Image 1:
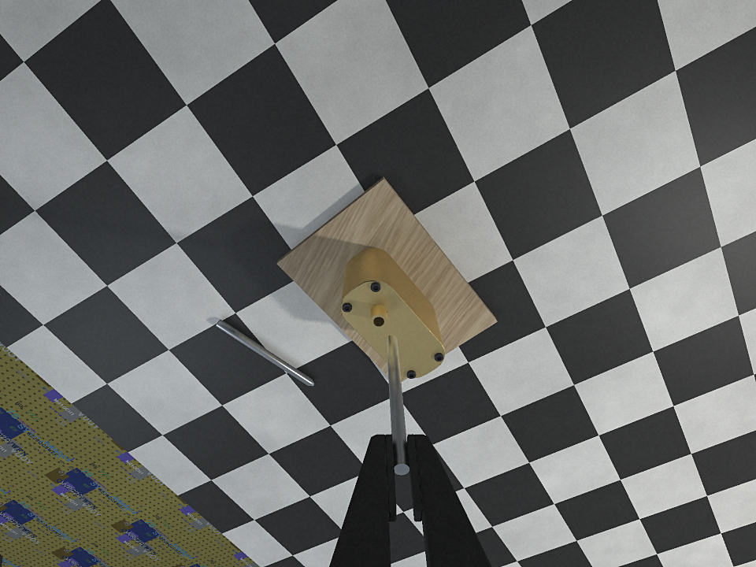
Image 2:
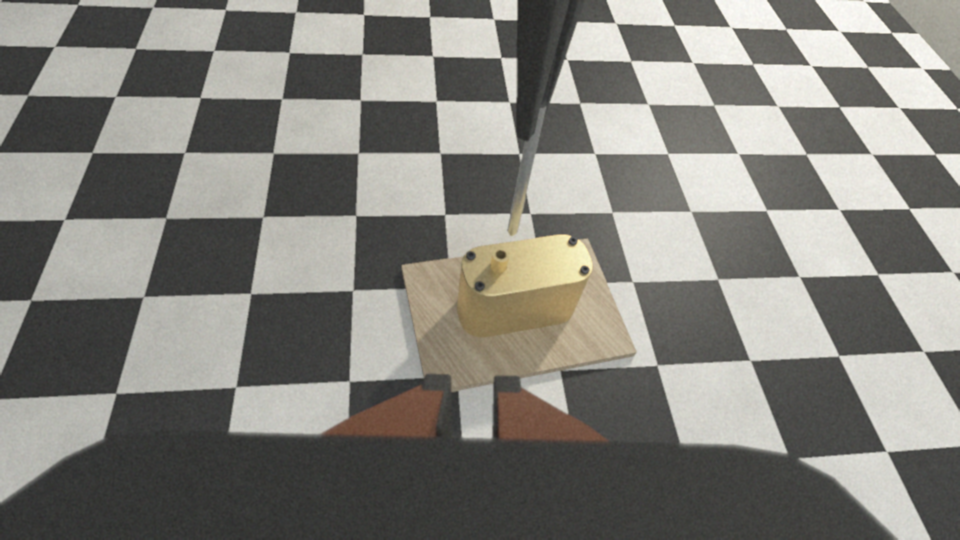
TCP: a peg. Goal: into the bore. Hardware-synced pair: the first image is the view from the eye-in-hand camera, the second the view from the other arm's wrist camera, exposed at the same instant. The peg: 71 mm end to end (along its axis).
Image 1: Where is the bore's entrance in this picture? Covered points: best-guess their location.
(378, 321)

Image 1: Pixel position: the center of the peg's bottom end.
(391, 336)

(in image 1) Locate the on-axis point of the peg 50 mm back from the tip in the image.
(397, 418)

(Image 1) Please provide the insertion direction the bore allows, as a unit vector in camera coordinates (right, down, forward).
[-0.01, -0.44, 0.90]

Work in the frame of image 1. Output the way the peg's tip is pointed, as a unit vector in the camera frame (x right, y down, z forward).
[-0.01, -0.44, 0.90]

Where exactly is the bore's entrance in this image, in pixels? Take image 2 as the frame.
(500, 254)

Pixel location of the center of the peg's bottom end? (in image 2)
(511, 234)

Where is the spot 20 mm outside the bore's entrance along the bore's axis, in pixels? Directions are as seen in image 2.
(506, 226)

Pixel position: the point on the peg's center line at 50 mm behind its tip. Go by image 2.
(529, 149)

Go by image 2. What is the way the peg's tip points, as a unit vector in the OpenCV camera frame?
[-0.10, 0.57, 0.82]

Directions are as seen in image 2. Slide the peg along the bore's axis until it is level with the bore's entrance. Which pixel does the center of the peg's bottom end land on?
(508, 247)

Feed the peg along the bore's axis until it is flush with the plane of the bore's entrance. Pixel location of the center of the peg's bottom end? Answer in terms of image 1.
(390, 324)

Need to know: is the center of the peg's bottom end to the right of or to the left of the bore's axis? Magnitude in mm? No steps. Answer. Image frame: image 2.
right, 3 mm

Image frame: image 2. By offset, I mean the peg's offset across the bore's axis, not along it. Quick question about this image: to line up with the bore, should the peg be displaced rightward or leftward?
It should be displaced leftward.

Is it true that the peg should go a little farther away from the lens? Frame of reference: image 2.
No

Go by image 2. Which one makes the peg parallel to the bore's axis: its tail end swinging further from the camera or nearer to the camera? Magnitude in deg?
0.0°
